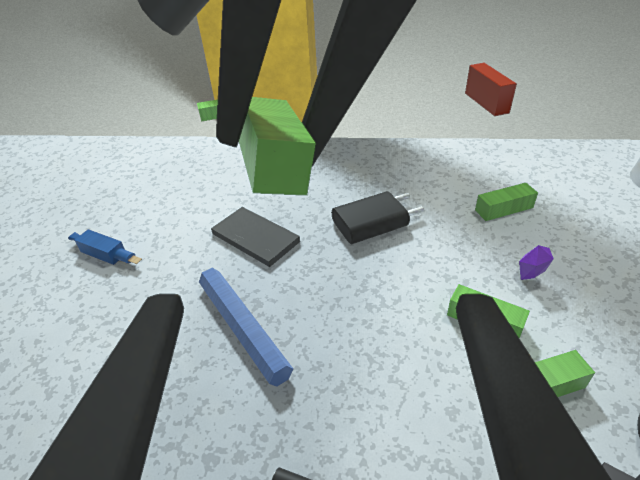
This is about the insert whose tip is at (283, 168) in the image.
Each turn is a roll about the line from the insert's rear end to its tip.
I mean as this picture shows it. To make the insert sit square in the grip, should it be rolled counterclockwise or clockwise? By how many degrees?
clockwise, 12.4 deg
